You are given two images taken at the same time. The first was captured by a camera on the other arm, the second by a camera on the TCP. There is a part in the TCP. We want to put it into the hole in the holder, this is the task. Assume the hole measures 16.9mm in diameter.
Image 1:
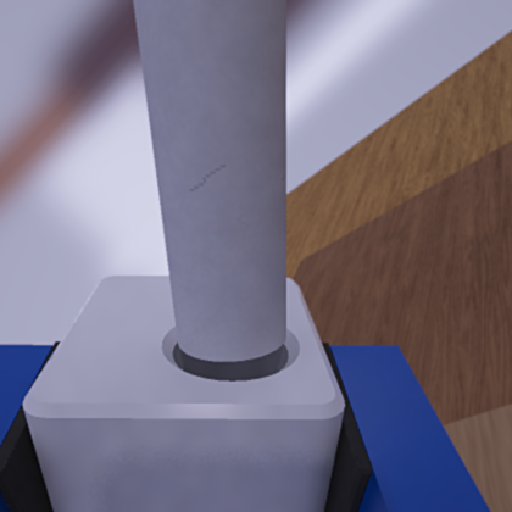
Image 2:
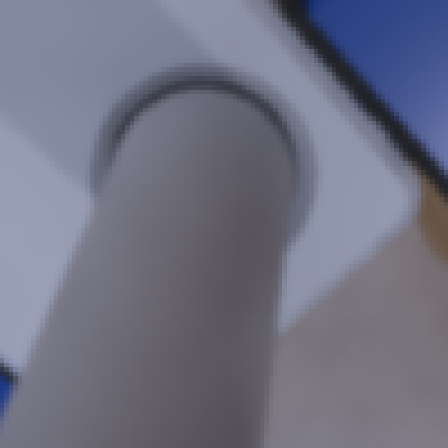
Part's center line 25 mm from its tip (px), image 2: (175, 285)
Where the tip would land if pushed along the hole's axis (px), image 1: (231, 342)
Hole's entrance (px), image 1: (230, 342)
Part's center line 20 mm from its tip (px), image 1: (222, 187)
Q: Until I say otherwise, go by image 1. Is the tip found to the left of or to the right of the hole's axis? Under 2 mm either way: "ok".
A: ok
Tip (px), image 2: (203, 180)
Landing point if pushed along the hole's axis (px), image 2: (203, 177)
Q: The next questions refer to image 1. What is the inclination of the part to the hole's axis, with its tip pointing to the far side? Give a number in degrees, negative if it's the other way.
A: -4
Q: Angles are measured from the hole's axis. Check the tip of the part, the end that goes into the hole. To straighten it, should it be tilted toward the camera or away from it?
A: Away from it
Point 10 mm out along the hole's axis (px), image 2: (206, 217)
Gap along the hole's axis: 1 mm
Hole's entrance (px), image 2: (203, 180)
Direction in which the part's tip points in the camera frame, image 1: [0.07, 0.88, 0.47]
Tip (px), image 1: (231, 336)
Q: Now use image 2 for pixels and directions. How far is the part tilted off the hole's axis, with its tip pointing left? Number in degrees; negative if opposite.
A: -6
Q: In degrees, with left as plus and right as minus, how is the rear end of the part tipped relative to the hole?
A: +6°
